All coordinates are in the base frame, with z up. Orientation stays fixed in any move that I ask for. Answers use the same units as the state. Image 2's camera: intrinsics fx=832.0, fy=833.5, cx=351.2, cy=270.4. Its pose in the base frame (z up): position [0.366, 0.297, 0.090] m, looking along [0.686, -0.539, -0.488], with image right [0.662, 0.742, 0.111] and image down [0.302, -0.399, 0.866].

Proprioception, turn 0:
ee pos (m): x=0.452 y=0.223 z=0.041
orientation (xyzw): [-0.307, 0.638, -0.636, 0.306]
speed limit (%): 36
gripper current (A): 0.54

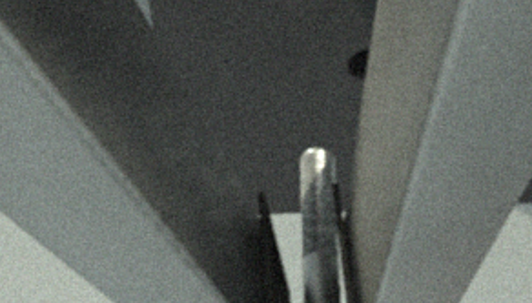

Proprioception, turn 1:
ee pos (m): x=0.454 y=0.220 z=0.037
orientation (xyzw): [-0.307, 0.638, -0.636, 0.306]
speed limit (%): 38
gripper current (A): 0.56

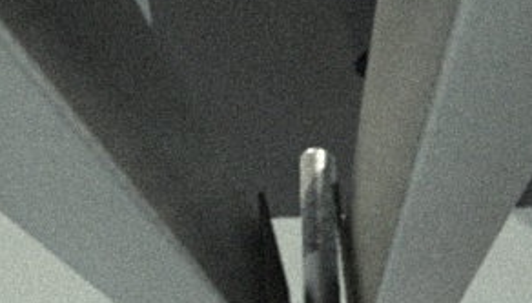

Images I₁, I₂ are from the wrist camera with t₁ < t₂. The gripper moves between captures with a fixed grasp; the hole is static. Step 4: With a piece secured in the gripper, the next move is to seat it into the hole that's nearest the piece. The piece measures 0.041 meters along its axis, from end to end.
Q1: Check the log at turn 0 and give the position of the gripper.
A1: x=0.452 y=0.223 z=0.041
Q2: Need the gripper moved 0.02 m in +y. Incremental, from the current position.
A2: x=0.000 y=0.020 z=0.000
